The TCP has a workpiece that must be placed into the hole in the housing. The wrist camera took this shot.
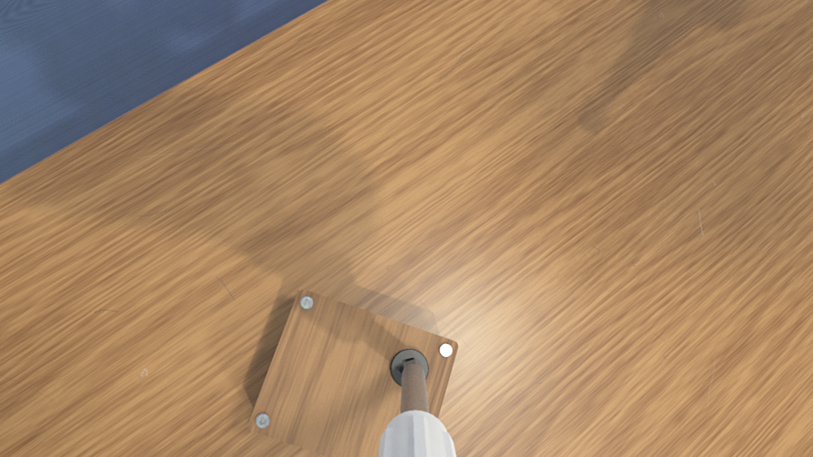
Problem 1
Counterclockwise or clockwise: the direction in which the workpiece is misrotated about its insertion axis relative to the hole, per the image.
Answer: counterclockwise
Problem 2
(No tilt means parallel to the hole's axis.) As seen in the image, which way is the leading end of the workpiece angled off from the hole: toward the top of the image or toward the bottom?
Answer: top
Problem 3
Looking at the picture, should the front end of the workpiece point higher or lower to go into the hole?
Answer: lower
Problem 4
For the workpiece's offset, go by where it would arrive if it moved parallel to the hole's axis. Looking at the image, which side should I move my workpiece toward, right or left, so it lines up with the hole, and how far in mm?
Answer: Left, 1 mm
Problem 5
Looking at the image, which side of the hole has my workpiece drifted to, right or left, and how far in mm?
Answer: Right, 1 mm
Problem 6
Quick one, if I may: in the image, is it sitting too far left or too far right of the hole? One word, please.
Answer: right
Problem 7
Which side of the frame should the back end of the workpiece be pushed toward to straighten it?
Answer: Right
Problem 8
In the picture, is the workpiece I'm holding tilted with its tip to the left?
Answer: No
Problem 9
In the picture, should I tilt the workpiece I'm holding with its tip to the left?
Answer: Yes
